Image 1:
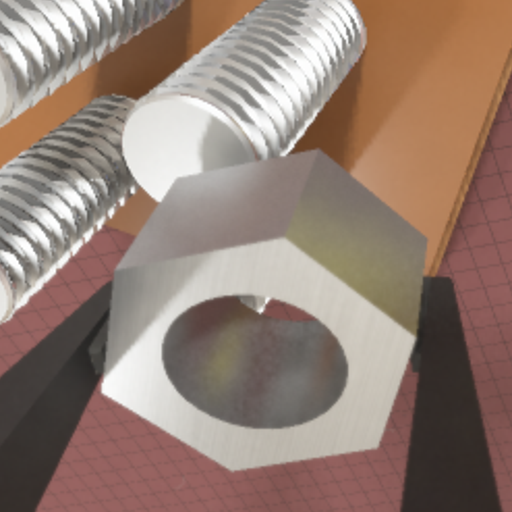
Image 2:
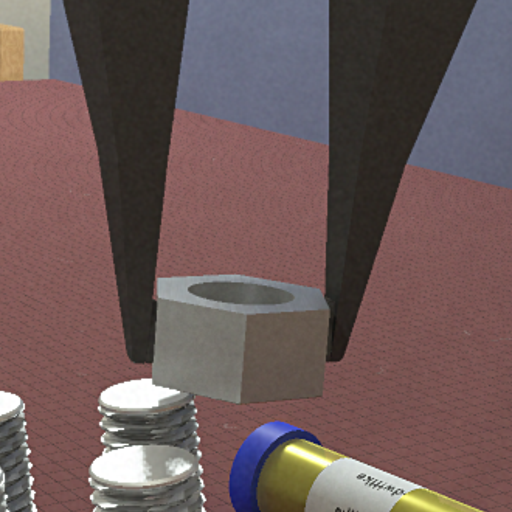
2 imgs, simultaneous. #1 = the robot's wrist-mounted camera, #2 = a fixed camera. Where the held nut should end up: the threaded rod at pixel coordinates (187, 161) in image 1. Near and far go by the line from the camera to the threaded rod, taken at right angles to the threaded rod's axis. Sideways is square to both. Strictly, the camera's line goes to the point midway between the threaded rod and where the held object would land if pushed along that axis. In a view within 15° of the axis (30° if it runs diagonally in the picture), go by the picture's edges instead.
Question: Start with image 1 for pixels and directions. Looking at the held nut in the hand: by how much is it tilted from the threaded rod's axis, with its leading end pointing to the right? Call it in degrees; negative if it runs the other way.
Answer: -7
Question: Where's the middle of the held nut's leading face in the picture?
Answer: [292, 262]
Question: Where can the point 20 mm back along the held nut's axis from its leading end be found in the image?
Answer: [256, 363]
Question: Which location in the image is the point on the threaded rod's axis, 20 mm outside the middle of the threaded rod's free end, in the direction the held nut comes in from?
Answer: [109, 241]
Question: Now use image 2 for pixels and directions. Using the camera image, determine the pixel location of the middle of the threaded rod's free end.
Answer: [145, 392]
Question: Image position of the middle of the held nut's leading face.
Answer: [234, 378]
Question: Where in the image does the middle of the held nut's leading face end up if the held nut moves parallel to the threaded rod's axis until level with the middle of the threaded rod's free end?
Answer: [235, 397]
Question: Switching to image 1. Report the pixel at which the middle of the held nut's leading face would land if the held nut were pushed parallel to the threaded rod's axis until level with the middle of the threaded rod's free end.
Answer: [303, 244]
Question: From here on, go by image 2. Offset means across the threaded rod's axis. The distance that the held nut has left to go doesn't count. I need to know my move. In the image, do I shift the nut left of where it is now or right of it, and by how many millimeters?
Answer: Left of it, 21.0 mm
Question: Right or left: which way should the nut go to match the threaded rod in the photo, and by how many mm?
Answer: Left, 21.0 mm
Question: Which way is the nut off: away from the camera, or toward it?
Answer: toward
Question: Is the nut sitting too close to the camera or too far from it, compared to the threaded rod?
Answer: Too close
